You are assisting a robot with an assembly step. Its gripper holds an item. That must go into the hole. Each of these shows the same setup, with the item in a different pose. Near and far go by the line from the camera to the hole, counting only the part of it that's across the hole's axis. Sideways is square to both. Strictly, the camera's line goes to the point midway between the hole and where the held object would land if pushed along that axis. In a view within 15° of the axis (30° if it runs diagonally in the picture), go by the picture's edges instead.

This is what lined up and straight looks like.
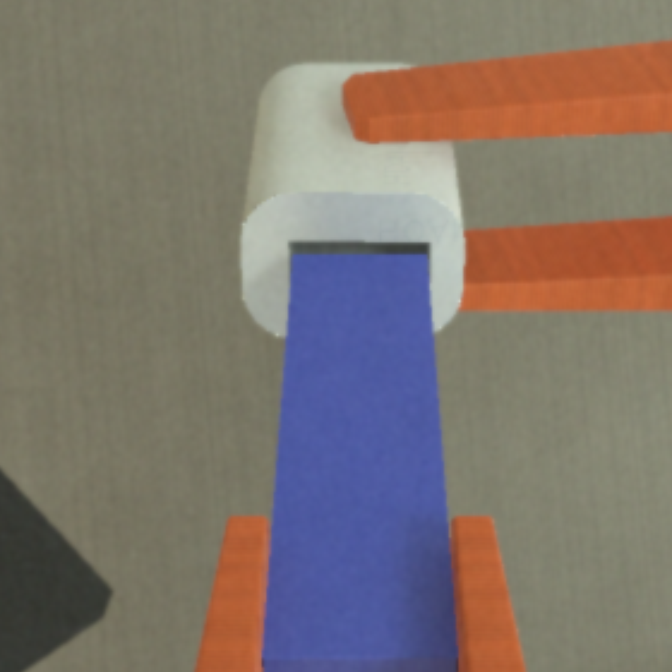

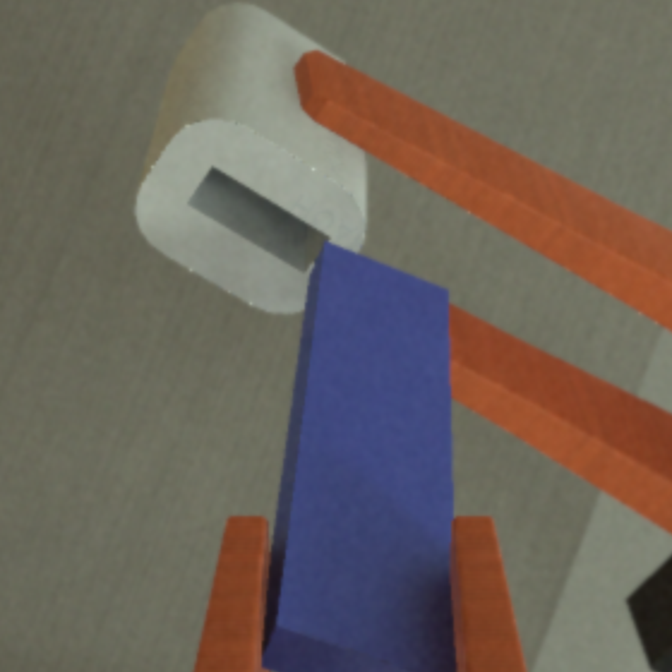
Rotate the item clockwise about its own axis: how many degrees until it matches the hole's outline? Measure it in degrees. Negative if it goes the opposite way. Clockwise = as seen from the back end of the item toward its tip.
11
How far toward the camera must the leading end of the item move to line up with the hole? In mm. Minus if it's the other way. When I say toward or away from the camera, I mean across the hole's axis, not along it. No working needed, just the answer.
3.7
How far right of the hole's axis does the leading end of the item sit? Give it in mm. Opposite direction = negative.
16.4
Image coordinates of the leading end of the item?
(378,281)
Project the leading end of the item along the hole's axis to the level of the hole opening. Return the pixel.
(378,251)
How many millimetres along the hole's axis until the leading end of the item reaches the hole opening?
8.7 mm

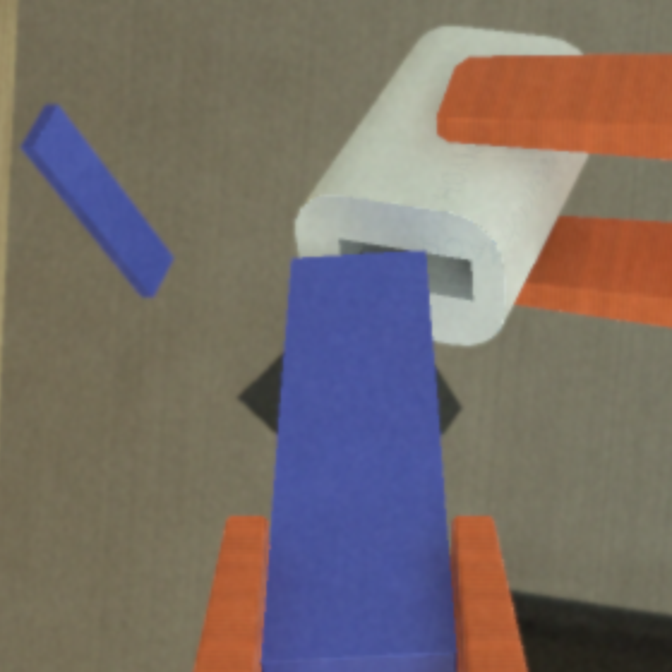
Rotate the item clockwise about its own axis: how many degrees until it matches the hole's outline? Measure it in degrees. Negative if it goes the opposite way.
0
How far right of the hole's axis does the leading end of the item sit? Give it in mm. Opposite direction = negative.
-5.0
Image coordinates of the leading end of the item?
(360,272)
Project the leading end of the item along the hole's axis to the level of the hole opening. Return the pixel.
(371,253)
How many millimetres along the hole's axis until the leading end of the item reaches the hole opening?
4.3 mm

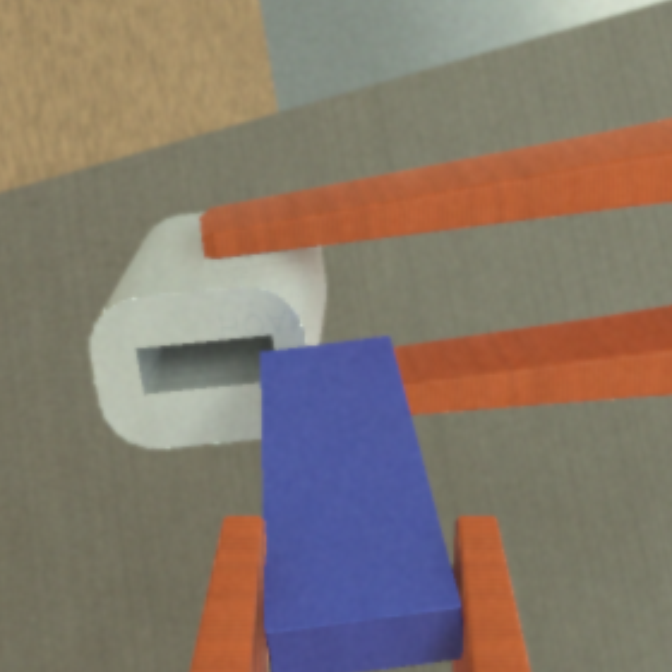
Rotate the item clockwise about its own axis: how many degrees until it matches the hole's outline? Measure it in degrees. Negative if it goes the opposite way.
0
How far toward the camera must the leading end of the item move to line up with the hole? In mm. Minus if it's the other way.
-4.8
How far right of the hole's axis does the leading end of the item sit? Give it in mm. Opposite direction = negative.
15.9
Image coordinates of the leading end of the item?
(327,362)
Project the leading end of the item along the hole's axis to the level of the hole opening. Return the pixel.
(327,360)
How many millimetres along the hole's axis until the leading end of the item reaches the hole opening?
0.9 mm

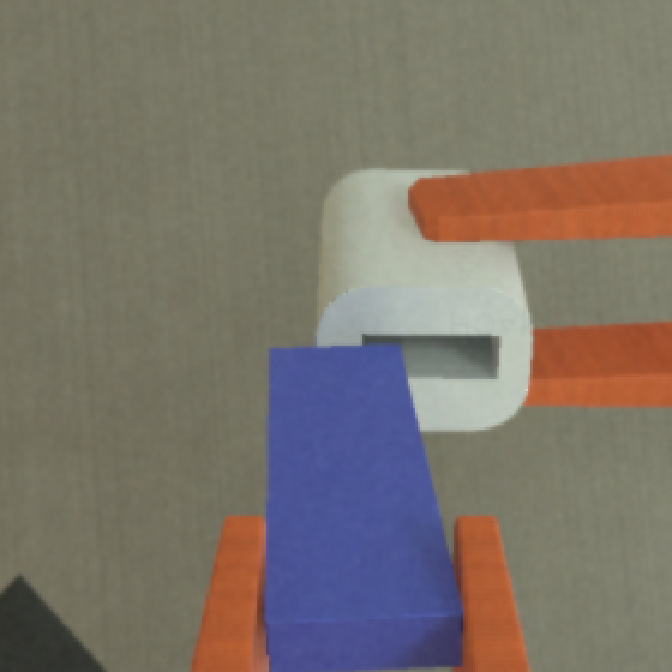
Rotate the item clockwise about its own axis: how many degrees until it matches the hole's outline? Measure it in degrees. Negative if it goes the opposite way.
2
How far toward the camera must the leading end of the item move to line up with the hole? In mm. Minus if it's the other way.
-0.6
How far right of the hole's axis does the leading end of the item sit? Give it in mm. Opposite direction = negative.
-13.2
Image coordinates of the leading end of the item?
(334,364)
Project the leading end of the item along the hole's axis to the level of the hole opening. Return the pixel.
(335,356)
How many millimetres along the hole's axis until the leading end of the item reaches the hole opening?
2.7 mm

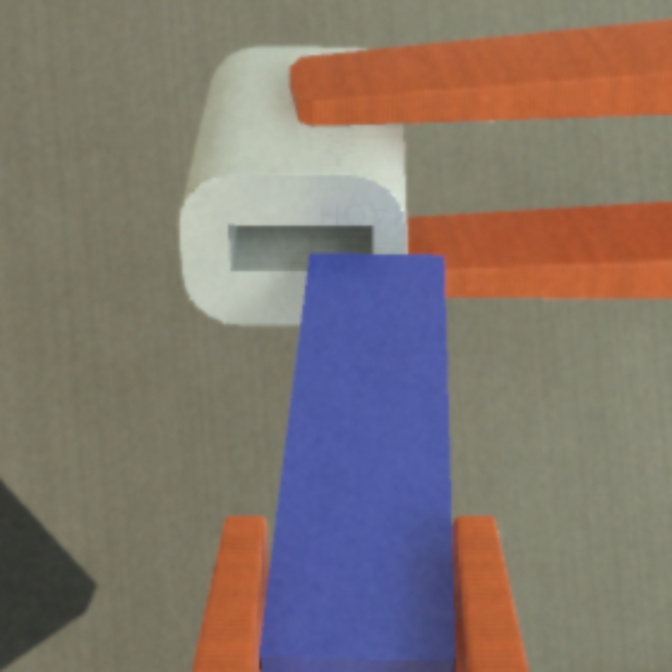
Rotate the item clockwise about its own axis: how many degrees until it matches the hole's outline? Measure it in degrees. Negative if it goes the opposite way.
0
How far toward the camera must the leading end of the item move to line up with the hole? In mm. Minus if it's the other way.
2.6
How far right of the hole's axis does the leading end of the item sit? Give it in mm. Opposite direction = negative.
10.1
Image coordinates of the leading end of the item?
(376,272)
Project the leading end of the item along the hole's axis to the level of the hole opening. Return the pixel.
(376,269)
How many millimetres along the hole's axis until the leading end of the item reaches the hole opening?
0.8 mm

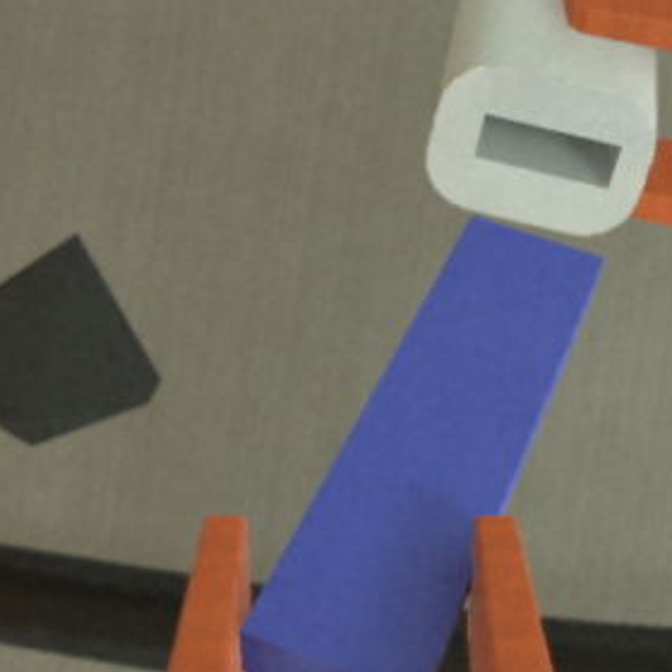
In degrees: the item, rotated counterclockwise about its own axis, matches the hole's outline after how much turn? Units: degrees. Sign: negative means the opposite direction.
-2
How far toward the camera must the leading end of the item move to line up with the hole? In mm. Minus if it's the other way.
4.9
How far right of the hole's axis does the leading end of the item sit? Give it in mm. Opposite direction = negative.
-0.4
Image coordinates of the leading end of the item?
(533,253)
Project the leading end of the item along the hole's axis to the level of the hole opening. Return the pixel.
(540,183)
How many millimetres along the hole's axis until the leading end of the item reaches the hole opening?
17.6 mm

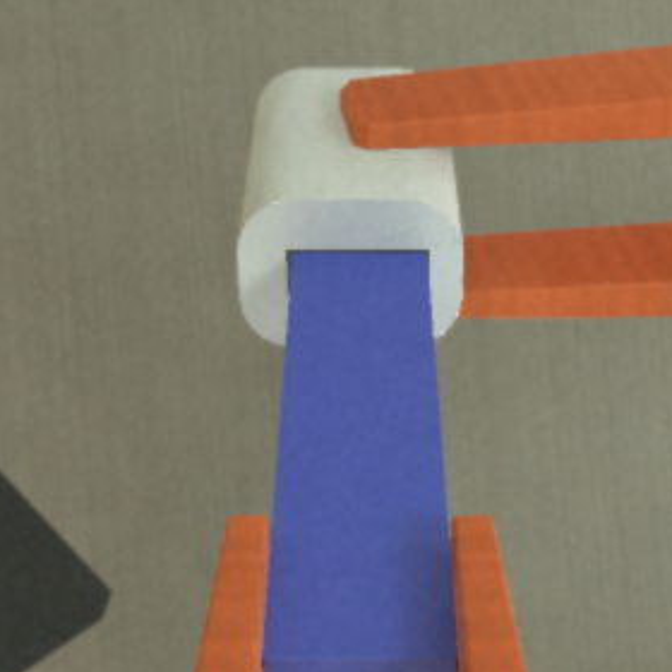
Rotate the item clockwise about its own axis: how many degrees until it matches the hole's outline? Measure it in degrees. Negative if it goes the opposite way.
0
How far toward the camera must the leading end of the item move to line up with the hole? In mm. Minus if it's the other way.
-0.3
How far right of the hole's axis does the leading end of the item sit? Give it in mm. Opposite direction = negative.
0.3
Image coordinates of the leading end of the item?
(359,270)
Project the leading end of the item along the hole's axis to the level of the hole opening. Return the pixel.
(359,270)
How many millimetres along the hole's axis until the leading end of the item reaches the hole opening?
0.2 mm
